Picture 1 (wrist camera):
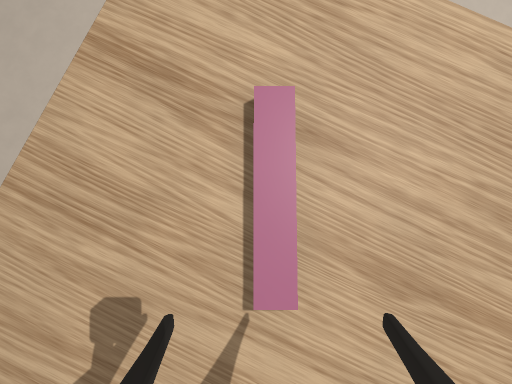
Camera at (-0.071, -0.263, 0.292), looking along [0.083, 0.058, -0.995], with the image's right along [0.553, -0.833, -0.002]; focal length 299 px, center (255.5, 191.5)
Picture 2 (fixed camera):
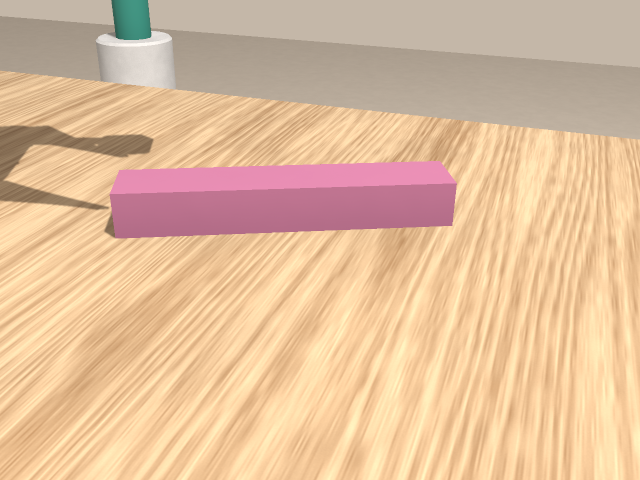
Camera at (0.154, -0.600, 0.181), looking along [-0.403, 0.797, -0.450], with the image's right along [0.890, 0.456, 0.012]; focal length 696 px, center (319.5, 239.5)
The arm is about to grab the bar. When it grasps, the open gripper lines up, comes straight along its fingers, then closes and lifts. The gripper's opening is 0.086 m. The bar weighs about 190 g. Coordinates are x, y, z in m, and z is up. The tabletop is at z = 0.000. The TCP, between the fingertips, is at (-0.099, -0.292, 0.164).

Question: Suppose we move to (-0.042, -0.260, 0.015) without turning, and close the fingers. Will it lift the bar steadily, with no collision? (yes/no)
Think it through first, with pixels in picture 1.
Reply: Open fingertips: (225, 194) and (317, 194)
Their height above the table: 0.015 m
Way in: clear.
The fingers overlap it by 0.015 m from their tips.
Width at the pads: 0.037 m
Once gripped, the pads press on it head-on.
Weight: about 190 g
Center of mass: (274, 195)
The pads can hold that.
Answer: yes

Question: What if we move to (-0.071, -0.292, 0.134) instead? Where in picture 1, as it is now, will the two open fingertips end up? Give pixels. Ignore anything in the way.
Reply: (220, 254) and (386, 253)

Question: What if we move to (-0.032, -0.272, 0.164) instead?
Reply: (225, 159) and (422, 158)

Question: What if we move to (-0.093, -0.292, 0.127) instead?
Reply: (199, 288) and (358, 287)

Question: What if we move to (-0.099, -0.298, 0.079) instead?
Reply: (214, 285) and (338, 284)

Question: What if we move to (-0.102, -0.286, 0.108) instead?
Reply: (189, 287) and (332, 286)

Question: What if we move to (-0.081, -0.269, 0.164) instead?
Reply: (152, 250) and (357, 249)
